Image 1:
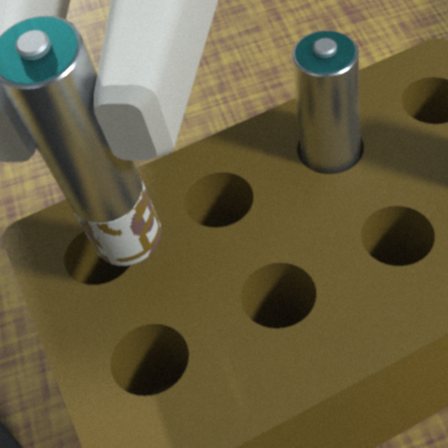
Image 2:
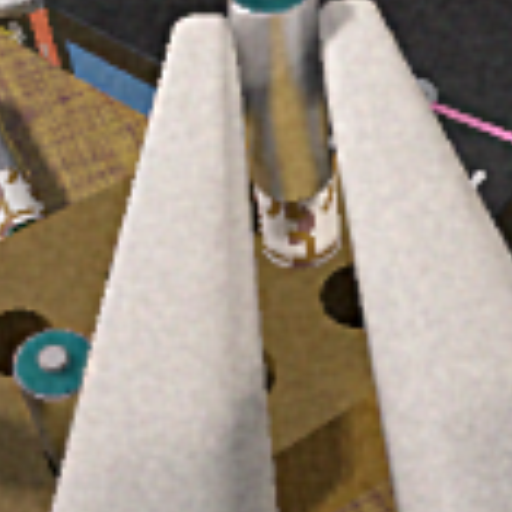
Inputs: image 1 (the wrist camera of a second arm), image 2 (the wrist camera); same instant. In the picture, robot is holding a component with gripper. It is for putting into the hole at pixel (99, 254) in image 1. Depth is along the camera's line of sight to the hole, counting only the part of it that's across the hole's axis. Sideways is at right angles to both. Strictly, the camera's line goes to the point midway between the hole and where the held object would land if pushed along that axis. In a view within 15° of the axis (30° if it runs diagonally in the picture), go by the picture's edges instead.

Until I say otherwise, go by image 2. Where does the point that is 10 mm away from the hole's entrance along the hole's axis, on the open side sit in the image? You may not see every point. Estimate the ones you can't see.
(359, 254)

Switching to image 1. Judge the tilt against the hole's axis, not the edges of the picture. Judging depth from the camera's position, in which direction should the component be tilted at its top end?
Away from the camera's position

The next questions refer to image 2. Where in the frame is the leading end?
(302, 243)

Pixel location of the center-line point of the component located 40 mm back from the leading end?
(274, 14)

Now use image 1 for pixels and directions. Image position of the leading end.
(127, 235)

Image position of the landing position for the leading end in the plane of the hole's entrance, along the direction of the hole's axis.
(141, 270)

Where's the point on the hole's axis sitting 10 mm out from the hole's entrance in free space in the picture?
(84, 218)

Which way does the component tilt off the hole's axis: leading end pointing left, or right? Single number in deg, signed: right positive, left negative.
3

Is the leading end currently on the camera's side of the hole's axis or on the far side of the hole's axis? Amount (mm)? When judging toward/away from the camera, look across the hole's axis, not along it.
Camera's side, 6.3 mm

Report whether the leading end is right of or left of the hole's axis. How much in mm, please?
Right, 5.1 mm

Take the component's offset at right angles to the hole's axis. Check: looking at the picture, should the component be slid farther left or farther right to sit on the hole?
Farther left

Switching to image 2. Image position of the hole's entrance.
(362, 294)

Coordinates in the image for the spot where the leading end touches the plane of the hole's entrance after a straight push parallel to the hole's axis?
(307, 283)

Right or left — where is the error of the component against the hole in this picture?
Left
